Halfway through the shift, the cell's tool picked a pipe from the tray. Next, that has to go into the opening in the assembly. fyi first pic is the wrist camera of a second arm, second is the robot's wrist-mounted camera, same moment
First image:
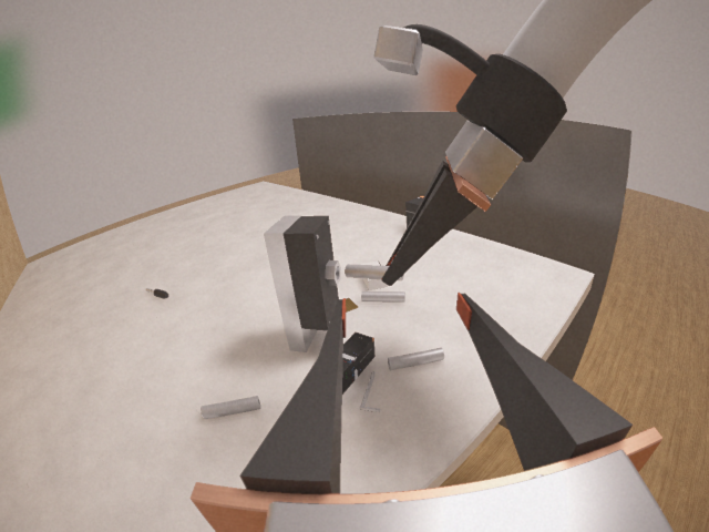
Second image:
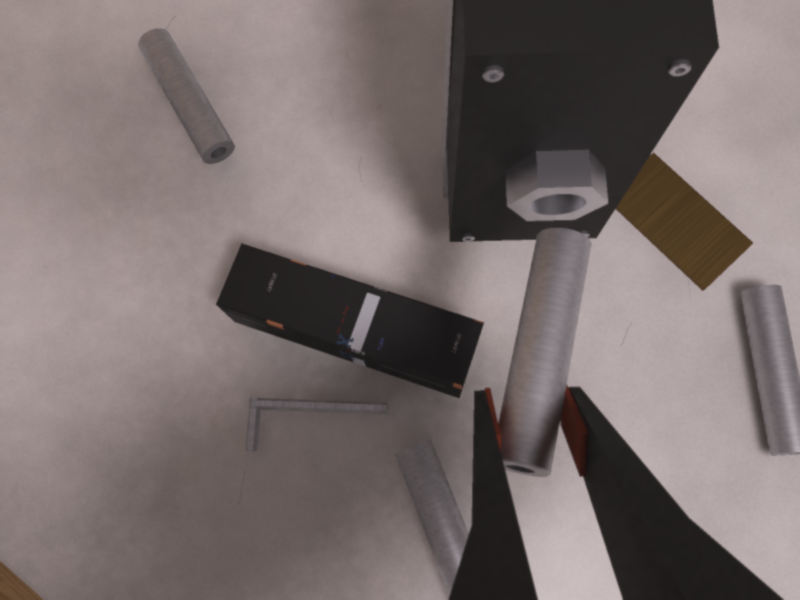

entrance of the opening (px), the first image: [337, 273]
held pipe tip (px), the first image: [348, 270]
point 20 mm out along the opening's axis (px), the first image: [358, 273]
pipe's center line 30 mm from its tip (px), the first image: [376, 272]
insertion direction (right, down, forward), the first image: [-0.97, -0.02, 0.25]
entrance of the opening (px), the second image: [557, 204]
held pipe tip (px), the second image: [563, 241]
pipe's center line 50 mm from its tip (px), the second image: [524, 446]
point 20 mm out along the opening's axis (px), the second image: [563, 283]
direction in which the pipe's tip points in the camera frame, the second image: [0.24, -0.91, 0.34]
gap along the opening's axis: 10.3 mm
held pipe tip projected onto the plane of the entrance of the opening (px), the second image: [560, 200]
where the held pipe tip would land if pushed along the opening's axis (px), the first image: [337, 270]

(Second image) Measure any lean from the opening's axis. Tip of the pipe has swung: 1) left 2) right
2

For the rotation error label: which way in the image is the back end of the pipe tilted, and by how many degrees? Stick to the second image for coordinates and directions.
Left, 13°

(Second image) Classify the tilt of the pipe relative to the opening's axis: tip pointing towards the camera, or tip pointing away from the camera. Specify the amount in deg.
away, 9°

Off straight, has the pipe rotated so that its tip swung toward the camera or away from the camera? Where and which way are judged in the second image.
Away from the camera

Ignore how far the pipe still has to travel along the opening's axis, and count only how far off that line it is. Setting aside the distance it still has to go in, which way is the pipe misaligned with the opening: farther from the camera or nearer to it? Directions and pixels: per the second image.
Nearer

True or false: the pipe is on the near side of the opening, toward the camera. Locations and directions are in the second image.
True

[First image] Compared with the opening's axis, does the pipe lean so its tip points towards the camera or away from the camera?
away

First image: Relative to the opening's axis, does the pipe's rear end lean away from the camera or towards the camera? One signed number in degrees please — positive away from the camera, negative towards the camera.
-16
